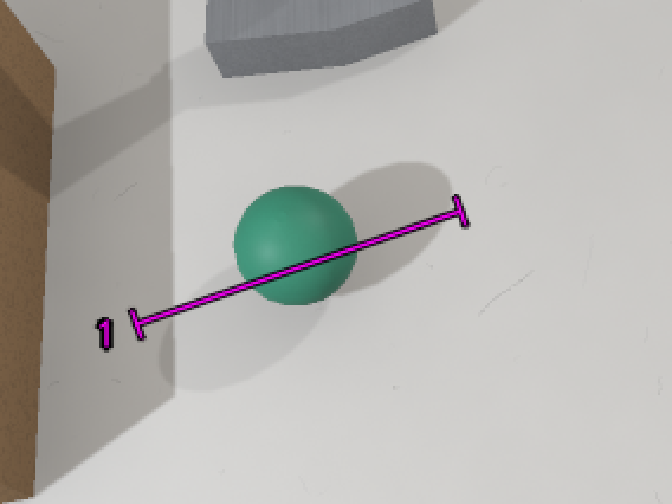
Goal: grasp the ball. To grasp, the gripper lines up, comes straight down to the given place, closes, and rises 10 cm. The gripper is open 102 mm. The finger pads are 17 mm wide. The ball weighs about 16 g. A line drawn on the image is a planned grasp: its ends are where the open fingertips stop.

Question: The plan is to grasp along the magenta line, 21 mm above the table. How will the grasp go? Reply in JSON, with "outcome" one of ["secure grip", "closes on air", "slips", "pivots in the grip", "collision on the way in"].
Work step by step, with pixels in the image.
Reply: Open fingertips: [136, 324] and [460, 211]
Way in: clear.
The fingers overlap it by 16 mm from their tips.
Width at the pads: 36 mm
Once gripped, the pads press on it about 10° from head-on.
Weight: about 16 g
Center of mass: [296, 245], 9 mm horizontally from the middle of where it's gripped
The pads can hold that.
Answer: {"outcome": "secure grip"}
